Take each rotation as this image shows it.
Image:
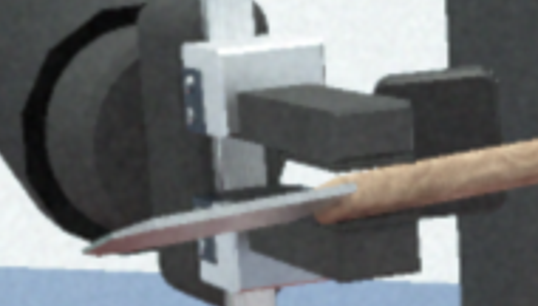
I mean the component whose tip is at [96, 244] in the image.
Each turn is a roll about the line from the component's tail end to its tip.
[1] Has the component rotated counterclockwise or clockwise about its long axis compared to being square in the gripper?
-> Counterclockwise
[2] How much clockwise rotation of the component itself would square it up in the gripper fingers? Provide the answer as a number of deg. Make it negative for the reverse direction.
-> +19
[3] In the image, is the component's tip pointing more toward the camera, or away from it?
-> Toward
